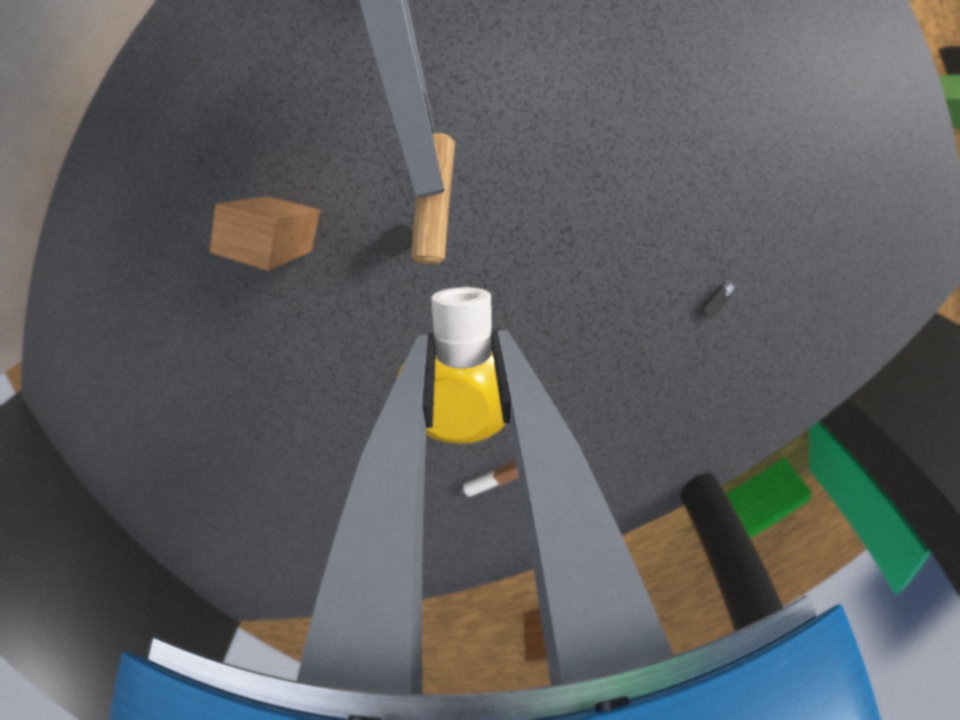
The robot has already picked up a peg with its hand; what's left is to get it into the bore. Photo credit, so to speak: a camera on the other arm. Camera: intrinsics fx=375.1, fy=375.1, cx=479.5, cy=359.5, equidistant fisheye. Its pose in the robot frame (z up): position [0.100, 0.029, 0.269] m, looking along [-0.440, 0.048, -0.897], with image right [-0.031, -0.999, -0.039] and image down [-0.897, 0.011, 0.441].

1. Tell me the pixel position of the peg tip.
(427, 262)
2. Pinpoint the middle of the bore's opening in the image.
(460, 295)
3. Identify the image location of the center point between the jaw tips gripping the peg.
(432, 190)
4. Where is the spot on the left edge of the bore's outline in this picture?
(443, 296)
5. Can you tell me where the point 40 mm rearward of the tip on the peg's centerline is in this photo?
(437, 157)
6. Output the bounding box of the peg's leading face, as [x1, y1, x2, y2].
[415, 260, 439, 264]
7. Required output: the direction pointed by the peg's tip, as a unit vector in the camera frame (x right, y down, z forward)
[-0.07, 0.99, 0.12]
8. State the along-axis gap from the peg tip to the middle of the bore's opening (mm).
12 mm
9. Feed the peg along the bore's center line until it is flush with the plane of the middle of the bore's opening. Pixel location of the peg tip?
(429, 293)
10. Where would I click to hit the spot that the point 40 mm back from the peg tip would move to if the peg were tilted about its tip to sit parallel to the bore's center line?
(420, 148)
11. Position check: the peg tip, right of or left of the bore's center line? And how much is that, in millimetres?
left, 11 mm
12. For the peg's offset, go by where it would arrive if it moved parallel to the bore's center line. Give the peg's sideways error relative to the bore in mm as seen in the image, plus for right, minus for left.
-11 mm
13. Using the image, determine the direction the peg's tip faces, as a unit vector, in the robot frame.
[-0.94, 0.08, 0.33]
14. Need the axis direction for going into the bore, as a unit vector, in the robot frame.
[-1.00, 0.00, 0.00]
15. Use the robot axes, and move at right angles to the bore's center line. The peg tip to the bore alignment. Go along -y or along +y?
-y
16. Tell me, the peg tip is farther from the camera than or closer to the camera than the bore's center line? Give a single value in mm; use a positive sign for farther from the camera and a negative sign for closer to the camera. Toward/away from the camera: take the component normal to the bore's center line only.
4
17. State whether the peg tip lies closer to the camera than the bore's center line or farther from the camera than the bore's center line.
farther
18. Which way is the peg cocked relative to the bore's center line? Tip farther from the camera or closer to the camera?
closer
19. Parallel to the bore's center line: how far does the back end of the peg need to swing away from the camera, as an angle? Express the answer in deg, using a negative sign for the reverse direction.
-19
